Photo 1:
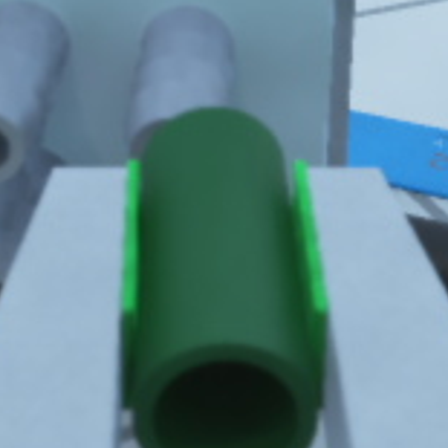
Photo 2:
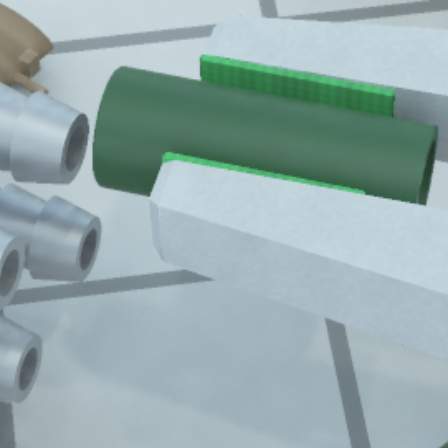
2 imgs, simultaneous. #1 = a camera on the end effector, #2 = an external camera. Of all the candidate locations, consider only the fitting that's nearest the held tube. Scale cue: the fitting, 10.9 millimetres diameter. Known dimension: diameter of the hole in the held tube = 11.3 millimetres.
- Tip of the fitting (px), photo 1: (170, 155)
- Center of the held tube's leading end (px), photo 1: (212, 168)
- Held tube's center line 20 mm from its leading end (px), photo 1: (218, 285)
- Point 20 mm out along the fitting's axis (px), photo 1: (153, 268)
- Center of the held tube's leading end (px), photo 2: (110, 126)
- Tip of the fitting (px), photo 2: (74, 149)
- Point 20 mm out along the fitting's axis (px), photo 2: (236, 192)
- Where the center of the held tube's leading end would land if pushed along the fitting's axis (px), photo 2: (88, 120)
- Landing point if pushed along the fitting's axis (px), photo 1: (214, 154)
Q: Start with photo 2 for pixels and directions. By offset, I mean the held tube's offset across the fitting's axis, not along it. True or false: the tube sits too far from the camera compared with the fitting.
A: True
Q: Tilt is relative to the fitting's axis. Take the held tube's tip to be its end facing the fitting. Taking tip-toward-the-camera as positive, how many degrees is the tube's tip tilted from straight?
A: 3 degrees
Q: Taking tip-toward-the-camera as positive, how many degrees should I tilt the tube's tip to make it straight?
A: -3 degrees
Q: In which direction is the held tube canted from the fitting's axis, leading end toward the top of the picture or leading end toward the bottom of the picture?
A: Down
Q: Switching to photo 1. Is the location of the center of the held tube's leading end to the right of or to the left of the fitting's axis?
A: Right
